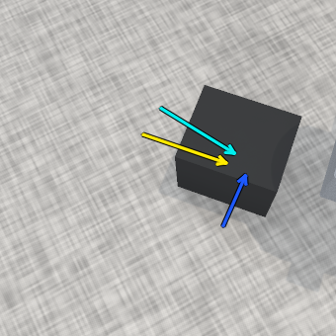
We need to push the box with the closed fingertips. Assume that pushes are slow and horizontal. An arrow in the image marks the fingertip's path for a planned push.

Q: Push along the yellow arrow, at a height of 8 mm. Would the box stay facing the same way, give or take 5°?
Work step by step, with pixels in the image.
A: The push goes from (143, 134) to (225, 162).
In the image, it goes mostly right.
The center of mass is at (235, 153). Projected to the push's height, it's at (233, 164).
The push's line passes through the center of mass.
Pushing right, through the center of mass, slides it with almost no turn.
Answer: Yes.
